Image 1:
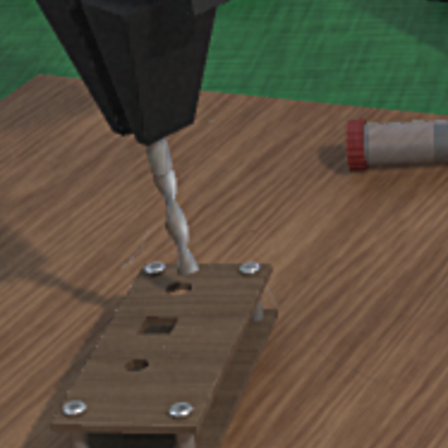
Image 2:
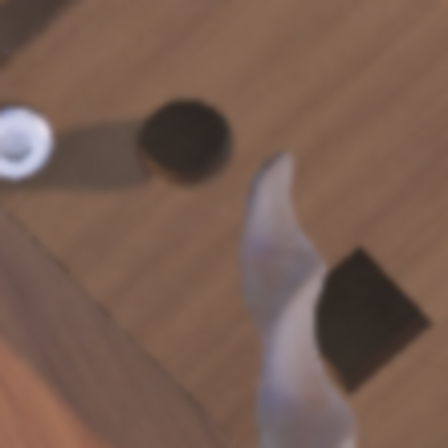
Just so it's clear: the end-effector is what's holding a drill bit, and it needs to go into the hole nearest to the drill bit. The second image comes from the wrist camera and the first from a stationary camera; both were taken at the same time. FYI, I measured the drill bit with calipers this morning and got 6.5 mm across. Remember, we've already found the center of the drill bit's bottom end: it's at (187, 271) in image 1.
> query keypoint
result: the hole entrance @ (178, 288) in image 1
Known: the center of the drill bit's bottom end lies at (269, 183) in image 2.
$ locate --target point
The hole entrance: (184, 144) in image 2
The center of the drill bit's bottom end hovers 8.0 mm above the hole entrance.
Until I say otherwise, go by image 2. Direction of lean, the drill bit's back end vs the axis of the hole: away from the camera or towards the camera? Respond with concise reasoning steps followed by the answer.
Leading end at (269, 183)
20 mm back along its center line: (295, 349)
If it were straight, that would be at (294, 319)
The difference has a component of 30.6 px away from the camera
At about 13.49 px/mm, that's 30.6 / 13.49 = 2.3 mm
Its back end leans asin(2.3 / 20) = 7° that way, so its leading end points towards the camera
So: Away
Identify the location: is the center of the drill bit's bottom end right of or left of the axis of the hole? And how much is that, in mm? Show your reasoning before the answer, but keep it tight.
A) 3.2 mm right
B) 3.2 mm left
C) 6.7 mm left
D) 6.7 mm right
Leading end at (269, 183), hole at (184, 144)
Gap along the axis ≈ 8.0 mm
Pushed straight in, it lands at (261, 140)
Its miss has a component of 76.8 px right
Scale that way ≈ 11.48 px/mm
Offset = 76.8 / 11.48 = 6.7 mm
So: D
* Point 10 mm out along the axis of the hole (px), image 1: (174, 259)
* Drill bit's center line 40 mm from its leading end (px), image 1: (158, 156)
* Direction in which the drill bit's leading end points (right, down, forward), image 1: [0.18, 0.91, 0.39]
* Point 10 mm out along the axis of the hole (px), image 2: (188, 200)
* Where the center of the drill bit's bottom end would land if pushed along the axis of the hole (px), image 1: (191, 295)
